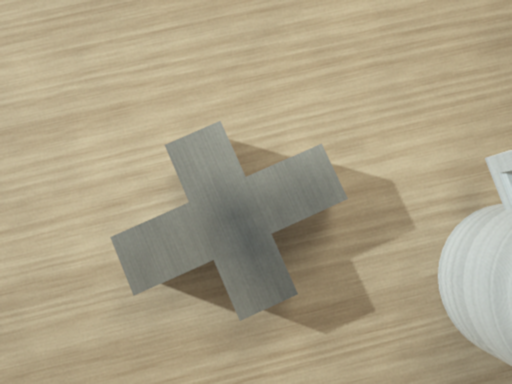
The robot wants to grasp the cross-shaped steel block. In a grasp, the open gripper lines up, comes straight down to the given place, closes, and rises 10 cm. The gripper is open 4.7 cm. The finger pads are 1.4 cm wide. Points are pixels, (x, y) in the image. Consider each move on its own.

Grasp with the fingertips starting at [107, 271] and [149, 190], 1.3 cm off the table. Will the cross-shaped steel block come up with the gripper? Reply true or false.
false

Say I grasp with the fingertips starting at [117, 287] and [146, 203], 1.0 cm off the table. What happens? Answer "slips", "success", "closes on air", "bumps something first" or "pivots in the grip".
slips
